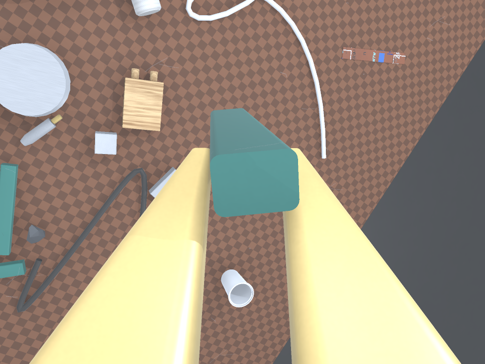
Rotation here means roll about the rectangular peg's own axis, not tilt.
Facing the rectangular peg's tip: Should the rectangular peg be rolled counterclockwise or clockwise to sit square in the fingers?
Counterclockwise
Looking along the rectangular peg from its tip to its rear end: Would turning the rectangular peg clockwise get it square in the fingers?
No
